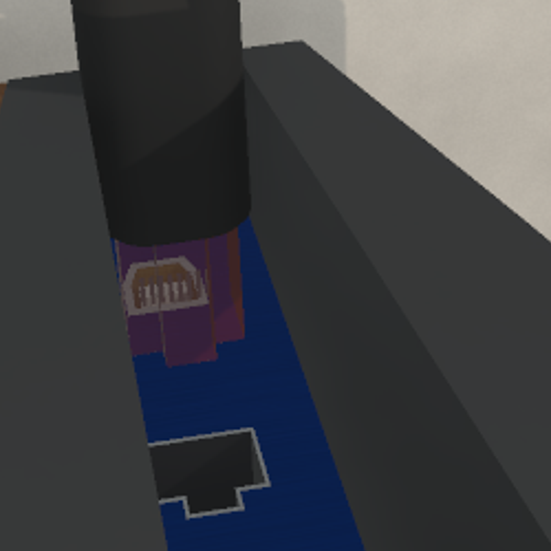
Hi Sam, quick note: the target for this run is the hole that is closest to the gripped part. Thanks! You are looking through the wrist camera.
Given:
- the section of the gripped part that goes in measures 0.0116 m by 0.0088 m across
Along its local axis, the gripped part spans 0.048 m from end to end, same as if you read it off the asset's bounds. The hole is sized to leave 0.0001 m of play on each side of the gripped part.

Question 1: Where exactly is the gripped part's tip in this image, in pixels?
[182, 326]
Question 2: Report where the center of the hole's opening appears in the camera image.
[204, 464]
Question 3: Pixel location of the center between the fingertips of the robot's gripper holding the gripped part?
[161, 128]
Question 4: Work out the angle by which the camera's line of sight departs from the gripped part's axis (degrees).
49 degrees
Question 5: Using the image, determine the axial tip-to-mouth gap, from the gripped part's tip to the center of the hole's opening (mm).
17.5 mm
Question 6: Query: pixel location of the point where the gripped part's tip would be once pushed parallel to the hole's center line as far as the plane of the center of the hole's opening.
[193, 452]
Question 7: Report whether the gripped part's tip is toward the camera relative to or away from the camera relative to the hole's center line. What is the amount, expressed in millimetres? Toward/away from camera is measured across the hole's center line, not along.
away, 1.7 mm
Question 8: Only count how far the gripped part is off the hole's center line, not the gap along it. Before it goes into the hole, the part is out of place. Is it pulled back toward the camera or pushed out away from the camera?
Pushed out
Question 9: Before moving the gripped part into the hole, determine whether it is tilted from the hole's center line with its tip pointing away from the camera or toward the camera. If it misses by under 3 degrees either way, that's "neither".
neither
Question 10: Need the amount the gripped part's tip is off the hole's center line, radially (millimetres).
2.0 mm
